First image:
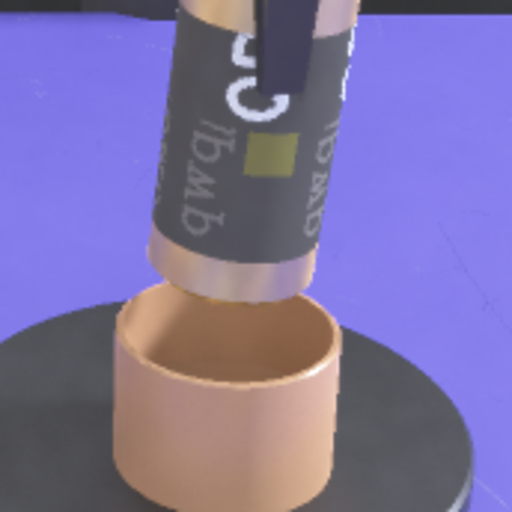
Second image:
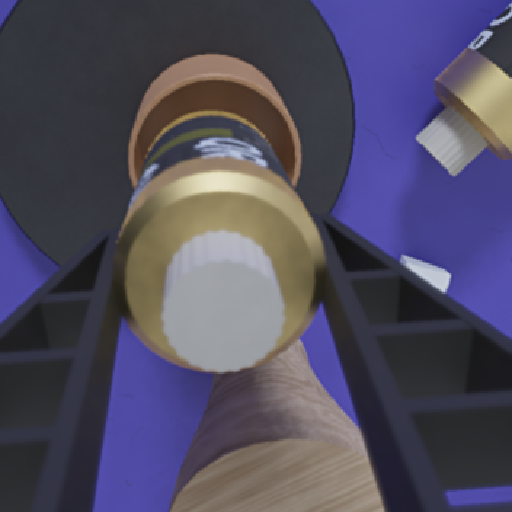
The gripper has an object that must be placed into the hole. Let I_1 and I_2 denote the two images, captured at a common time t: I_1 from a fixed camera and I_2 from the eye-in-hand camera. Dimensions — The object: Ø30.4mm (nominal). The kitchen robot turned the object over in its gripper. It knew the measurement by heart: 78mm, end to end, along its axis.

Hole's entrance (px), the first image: (227, 327)
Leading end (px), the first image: (228, 271)
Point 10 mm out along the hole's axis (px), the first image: (229, 281)
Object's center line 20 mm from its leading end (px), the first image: (242, 175)
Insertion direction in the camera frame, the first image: [0.05, 0.91, 0.42]
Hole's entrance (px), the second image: (215, 162)
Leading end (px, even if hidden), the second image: (210, 177)
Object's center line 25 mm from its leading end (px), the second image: (213, 206)
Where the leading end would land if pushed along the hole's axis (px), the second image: (209, 163)
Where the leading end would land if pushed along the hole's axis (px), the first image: (225, 324)
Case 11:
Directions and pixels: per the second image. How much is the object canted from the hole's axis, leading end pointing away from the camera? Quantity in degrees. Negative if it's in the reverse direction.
+5
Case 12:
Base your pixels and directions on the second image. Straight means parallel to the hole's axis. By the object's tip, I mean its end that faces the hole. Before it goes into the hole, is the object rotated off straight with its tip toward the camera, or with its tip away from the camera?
It's rotated with its tip away from the camera.
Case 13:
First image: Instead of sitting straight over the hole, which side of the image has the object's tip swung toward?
Left
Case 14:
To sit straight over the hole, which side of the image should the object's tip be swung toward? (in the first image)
Right
